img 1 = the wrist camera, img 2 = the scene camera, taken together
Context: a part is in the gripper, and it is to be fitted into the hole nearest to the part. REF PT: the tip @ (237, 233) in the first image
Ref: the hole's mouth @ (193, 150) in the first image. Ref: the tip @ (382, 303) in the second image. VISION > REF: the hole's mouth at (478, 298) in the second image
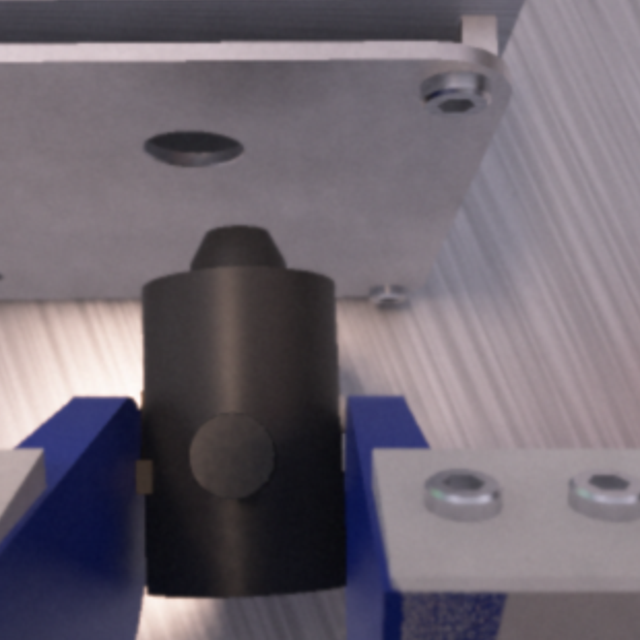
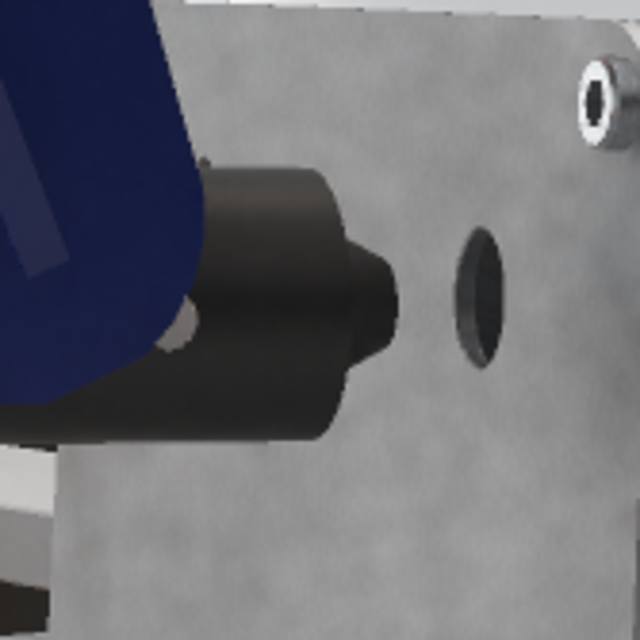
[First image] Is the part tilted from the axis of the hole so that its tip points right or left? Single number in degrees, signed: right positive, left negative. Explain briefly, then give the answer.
Tip at (237, 233)
30 mm back along its center line: (246, 535)
If it were straight, that would be at (235, 535)
The difference has a component of 11.7 px right
At about 10.43 px/mm, that's 11.7 / 10.43 = 1.1 mm
Its tail end leans asin(1.1 / 30) = 2° that way, so its tip points left
Final answer: -2
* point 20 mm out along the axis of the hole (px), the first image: (190, 340)
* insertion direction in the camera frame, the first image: [-0.01, -0.98, 0.21]
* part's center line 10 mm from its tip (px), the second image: (249, 303)
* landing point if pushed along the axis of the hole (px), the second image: (500, 306)
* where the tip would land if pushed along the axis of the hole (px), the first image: (237, 150)
